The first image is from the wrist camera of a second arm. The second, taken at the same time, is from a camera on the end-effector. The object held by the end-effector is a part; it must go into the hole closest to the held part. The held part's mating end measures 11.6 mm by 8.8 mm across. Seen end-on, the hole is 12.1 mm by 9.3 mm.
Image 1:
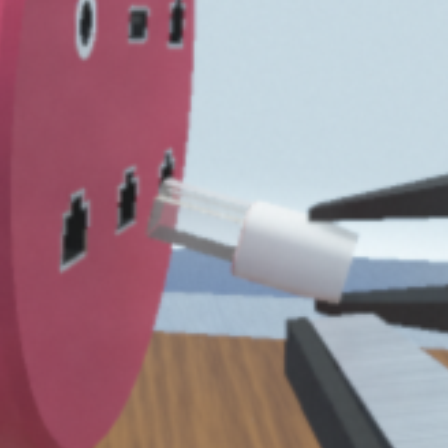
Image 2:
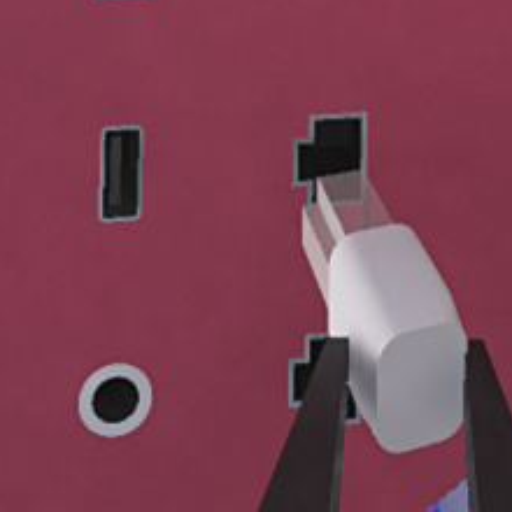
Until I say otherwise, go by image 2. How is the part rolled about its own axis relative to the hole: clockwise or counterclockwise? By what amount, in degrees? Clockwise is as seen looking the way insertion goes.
Counterclockwise, 1°

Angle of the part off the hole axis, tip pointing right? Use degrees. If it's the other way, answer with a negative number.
-11

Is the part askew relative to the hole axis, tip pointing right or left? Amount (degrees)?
Left, 11°

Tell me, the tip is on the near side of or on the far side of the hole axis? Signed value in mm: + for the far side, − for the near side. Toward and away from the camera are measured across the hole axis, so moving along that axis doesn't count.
+4.2

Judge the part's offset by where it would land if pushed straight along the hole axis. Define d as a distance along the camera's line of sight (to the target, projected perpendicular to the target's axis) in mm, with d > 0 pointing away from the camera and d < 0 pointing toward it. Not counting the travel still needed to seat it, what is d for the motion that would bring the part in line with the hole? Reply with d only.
-4.2
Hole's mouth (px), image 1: [127, 204]
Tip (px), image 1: [156, 211]
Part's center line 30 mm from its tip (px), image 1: [332, 263]
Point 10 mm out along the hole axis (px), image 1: [184, 210]
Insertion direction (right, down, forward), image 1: [-0.95, -0.10, 0.30]
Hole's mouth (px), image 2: [337, 159]
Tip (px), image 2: [340, 214]
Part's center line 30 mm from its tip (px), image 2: [414, 368]
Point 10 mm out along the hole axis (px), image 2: [343, 199]
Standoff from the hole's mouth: 6.2 mm
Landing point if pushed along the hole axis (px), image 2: [336, 189]
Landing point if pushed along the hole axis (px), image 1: [121, 208]
